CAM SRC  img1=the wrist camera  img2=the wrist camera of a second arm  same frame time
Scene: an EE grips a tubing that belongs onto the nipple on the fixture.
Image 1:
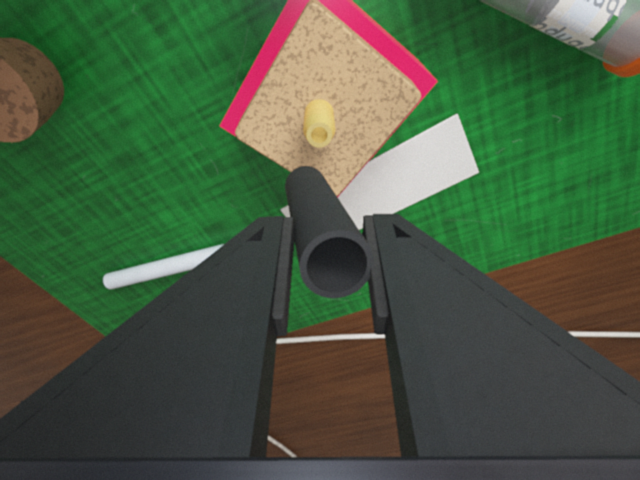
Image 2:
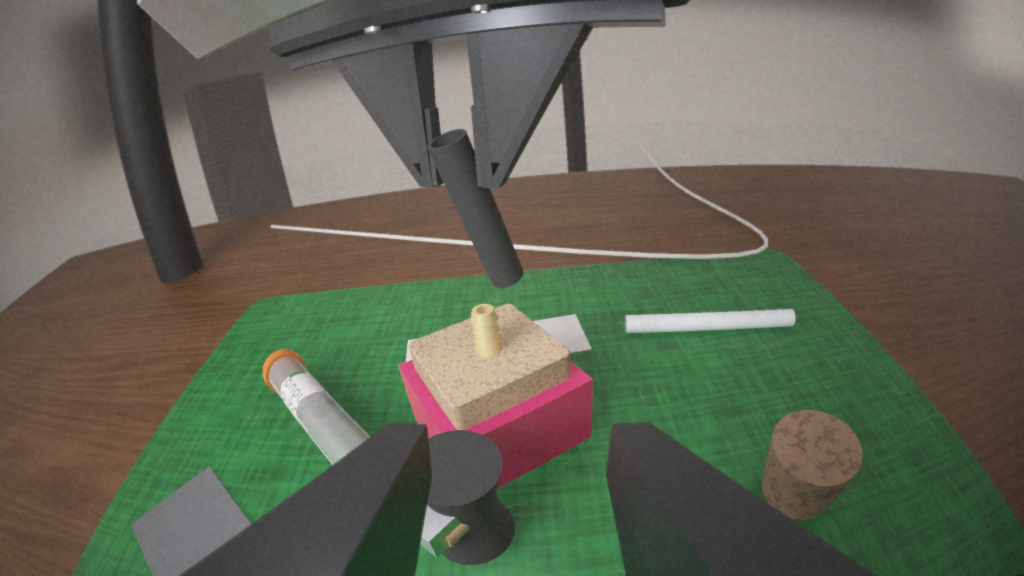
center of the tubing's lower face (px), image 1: (305, 186)
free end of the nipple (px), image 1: (319, 135)
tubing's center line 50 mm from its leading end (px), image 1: (332, 253)
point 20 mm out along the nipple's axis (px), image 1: (319, 166)
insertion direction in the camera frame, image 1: [0.00, -0.64, 0.77]
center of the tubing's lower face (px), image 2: (507, 276)
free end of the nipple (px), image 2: (482, 309)
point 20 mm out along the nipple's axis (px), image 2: (474, 257)
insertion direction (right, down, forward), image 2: [0.10, 0.87, 0.49]
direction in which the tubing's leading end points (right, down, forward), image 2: [0.31, 0.71, 0.63]
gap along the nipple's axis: 6.5 mm
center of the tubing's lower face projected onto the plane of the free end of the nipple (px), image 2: (509, 292)
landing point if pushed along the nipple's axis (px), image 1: (306, 175)
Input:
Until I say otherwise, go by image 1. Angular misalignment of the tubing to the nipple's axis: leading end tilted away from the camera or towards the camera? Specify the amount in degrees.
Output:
away, 16°
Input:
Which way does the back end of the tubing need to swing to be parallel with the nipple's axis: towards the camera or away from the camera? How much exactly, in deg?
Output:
away, 16°
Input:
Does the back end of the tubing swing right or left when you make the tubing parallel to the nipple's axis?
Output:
left
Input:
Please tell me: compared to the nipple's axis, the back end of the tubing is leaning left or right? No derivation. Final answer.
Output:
right
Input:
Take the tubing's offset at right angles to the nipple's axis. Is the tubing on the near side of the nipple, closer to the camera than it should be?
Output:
No
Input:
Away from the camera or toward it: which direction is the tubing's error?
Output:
Away from the camera.
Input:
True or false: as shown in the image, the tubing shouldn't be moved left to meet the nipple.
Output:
True
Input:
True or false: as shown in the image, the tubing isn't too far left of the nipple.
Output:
False
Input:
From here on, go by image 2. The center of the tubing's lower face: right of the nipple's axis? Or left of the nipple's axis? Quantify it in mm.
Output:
right, 10.0 mm
